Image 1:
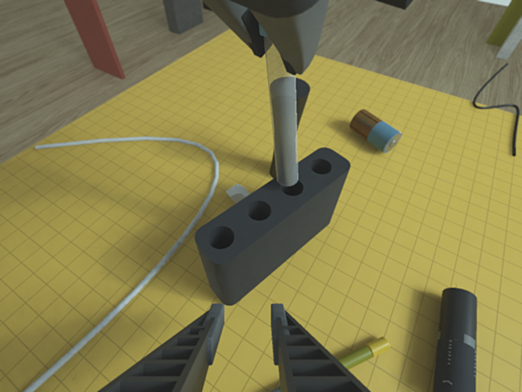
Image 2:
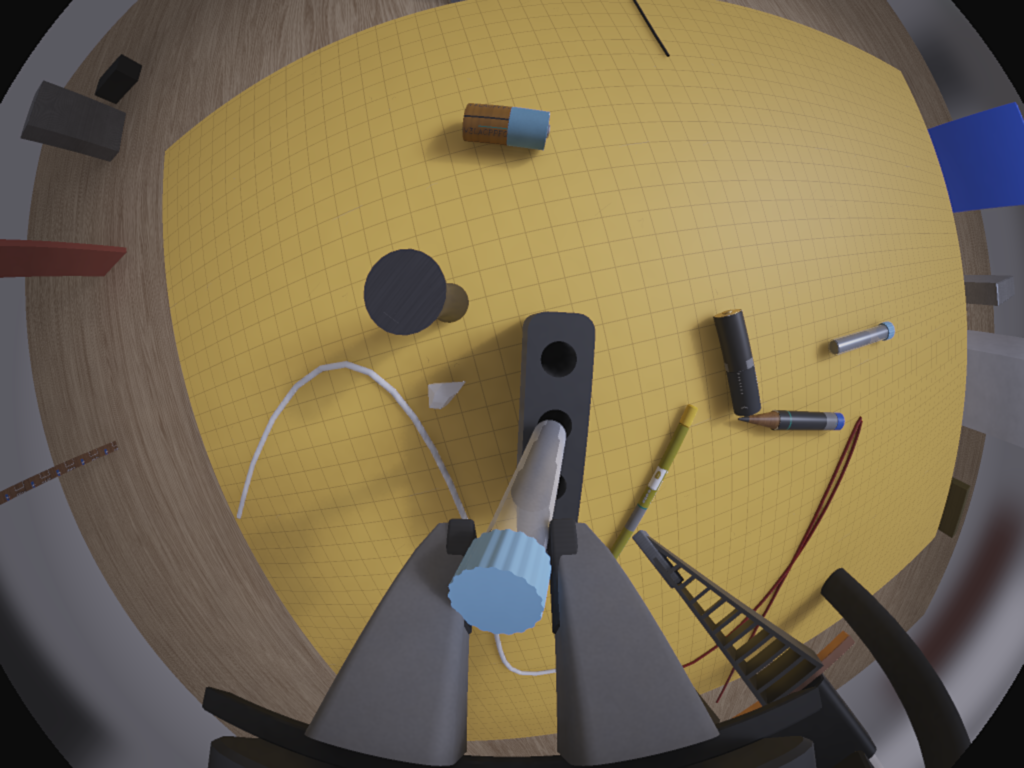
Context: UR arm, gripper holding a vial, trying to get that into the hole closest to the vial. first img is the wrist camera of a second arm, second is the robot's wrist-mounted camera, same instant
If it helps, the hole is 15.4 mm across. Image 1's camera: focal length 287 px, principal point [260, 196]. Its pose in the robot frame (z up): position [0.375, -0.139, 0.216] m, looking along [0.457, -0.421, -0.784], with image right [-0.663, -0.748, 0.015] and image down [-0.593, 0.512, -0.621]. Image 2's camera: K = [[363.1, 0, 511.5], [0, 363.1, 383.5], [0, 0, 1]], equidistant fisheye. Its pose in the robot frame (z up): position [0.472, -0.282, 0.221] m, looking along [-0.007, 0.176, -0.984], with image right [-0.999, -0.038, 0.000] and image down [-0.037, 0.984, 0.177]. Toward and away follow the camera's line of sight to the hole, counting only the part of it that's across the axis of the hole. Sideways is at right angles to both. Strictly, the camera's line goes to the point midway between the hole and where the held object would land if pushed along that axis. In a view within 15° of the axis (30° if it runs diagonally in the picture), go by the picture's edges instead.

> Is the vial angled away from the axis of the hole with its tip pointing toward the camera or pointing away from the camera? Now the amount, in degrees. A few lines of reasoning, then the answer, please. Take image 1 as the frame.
Tip at [287, 180]
50 mm back along its center line: [283, 108]
If it were straight, that would be at [296, 115]
The difference has a component of 6.9 px away from the camera
At about 1.15 px/mm, that's 6.9 / 1.15 = 6.0 mm
Its back end leans asin(6.0 / 50) = 7° that way, so its tip points toward the camera
Final answer: 7° toward

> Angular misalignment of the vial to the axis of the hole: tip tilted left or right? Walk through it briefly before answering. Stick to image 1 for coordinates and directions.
Tip at [287, 180]
50 mm back along its center line: [283, 108]
If it were straight, that would be at [296, 115]
The difference has a component of 14.1 px left
At about 1.92 px/mm, that's 14.1 / 1.92 = 7.3 mm
Its back end leans asin(7.3 / 50) = 8° that way, so its tip points right
Final answer: Right
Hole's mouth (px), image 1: [292, 186]
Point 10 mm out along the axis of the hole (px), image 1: [293, 176]
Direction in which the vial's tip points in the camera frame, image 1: [0.11, 0.72, 0.68]
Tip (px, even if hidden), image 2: [549, 435]
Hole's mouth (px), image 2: [554, 426]
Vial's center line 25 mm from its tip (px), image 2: [543, 456]
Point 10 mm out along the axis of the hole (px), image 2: [557, 433]
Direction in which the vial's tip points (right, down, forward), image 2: [0.19, -0.16, 0.97]
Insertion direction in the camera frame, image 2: [0.00, -0.18, 0.98]
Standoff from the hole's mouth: 6.1 mm
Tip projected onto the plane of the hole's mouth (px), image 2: [548, 430]
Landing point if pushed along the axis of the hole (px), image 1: [286, 186]
